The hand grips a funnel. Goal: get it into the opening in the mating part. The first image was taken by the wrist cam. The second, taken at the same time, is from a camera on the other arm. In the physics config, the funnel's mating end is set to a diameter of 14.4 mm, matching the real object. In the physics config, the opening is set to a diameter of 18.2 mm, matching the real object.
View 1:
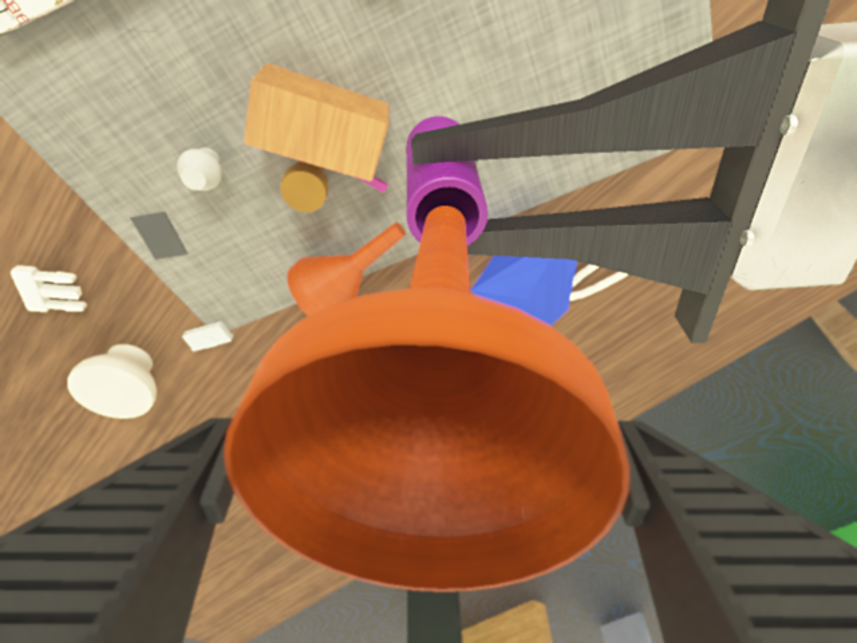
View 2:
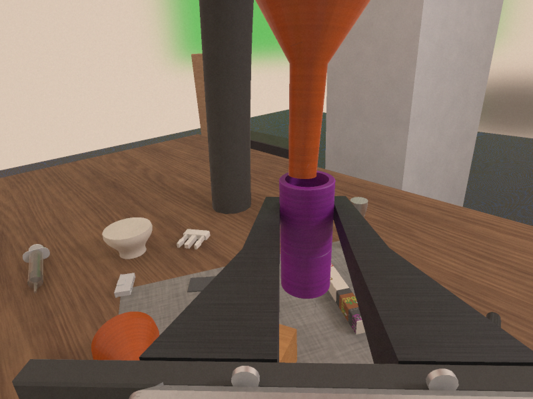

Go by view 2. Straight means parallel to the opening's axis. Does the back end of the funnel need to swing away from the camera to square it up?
No
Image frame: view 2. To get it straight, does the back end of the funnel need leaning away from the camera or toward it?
Toward the camera
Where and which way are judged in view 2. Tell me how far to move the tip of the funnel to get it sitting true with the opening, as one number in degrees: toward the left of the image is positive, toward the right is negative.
-2°
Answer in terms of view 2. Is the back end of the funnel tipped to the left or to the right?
right
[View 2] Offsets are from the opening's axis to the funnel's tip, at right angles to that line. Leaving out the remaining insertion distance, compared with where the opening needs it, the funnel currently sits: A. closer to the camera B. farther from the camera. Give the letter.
B
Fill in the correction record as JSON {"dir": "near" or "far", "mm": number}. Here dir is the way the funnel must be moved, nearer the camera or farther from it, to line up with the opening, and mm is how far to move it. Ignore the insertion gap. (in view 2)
{"dir": "near", "mm": 1}
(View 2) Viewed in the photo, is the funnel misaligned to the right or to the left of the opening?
Left
